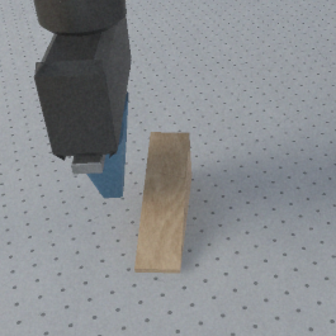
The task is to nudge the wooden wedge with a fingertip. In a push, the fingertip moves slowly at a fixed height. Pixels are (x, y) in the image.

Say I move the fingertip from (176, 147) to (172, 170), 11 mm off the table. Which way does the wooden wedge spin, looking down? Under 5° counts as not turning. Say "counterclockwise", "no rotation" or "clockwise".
no rotation
